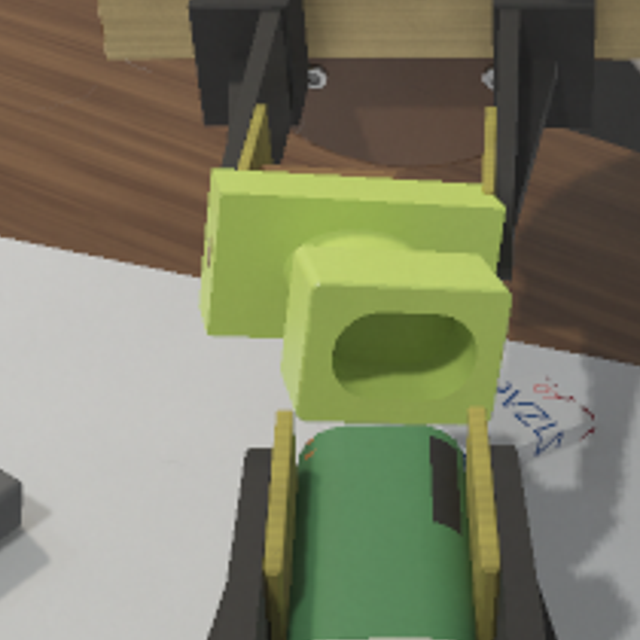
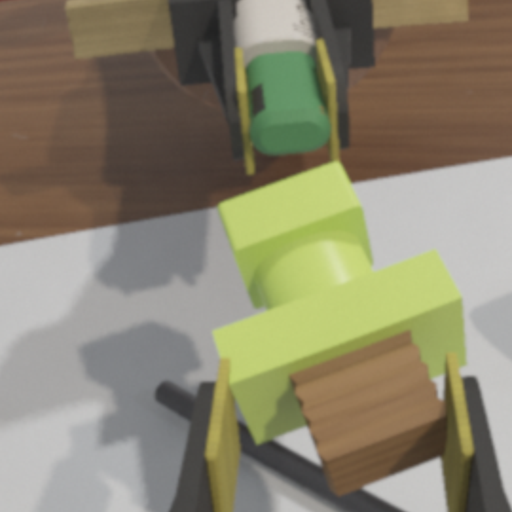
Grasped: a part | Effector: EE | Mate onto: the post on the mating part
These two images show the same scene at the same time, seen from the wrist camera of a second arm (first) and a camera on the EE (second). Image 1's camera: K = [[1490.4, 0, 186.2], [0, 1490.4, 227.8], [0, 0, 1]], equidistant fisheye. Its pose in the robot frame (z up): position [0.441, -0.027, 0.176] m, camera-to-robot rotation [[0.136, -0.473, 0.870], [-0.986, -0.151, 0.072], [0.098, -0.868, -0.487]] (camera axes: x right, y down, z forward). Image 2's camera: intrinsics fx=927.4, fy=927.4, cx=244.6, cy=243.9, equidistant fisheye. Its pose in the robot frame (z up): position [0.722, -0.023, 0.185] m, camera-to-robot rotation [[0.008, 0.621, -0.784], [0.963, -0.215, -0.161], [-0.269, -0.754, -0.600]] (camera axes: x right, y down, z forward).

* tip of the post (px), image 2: [291, 136]
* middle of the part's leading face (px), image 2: [286, 213]
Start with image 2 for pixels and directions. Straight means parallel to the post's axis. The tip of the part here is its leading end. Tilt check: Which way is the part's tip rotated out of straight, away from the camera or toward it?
The tip is rotated 12° toward the camera.
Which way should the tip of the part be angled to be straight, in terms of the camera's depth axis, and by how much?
Away from the camera, 12°
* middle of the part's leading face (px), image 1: [405, 357]
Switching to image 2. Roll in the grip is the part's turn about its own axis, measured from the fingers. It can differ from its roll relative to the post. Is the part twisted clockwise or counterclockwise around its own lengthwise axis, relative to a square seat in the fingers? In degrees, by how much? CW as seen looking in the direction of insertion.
counterclockwise, 8°
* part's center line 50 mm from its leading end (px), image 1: [326, 218]
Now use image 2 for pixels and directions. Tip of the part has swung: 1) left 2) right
1
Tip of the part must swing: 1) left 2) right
2
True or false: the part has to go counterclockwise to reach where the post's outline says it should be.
False.
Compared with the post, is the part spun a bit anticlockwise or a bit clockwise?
anticlockwise
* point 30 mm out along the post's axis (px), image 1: [379, 290]
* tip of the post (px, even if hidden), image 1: [381, 453]
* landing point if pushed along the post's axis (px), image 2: [278, 154]
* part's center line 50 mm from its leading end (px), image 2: [380, 434]
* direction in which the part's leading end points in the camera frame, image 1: [0.09, 0.32, -0.94]
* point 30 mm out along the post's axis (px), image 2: [304, 219]
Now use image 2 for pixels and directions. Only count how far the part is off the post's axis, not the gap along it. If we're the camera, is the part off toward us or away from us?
away from us
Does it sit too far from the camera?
Yes.
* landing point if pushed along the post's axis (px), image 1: [409, 481]
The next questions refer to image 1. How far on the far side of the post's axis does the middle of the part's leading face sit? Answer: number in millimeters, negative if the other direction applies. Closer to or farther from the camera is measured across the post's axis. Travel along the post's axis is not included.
+3.9
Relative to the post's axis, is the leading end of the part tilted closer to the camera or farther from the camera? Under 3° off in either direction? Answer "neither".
closer
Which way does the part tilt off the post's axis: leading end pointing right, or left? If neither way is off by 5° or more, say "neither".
right
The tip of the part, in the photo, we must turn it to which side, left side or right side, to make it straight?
left
